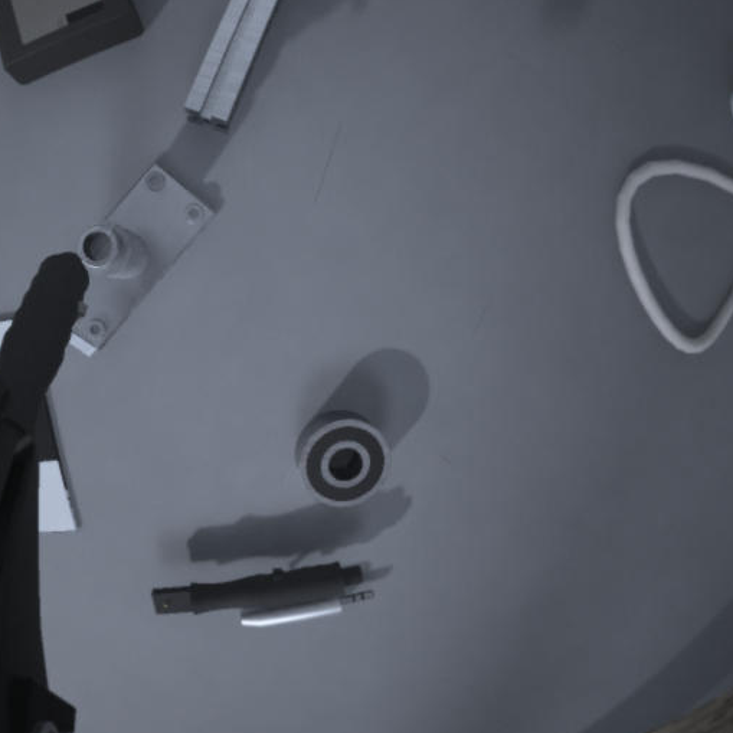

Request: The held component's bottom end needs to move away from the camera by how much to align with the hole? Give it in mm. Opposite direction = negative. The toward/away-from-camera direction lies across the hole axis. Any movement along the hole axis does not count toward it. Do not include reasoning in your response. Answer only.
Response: -4
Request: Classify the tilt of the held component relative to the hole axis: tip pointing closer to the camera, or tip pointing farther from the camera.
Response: Farther
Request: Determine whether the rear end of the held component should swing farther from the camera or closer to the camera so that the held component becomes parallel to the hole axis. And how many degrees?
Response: Farther, 12 degrees
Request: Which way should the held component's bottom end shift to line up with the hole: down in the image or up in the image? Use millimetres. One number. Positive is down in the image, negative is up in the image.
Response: -6
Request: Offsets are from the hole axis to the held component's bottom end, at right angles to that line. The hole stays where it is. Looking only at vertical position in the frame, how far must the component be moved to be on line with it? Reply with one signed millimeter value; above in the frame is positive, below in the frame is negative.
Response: +6 mm
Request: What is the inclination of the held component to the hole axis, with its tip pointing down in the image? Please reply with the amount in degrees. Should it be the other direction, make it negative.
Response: -29
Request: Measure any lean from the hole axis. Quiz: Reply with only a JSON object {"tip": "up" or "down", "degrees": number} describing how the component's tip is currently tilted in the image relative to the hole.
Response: {"tip": "up", "degrees": 29}
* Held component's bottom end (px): [69, 263]
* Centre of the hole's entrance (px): [97, 246]
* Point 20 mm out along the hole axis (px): [74, 238]
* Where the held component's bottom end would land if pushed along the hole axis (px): [79, 265]
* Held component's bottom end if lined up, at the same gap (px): [88, 243]
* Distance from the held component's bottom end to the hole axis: 7 mm
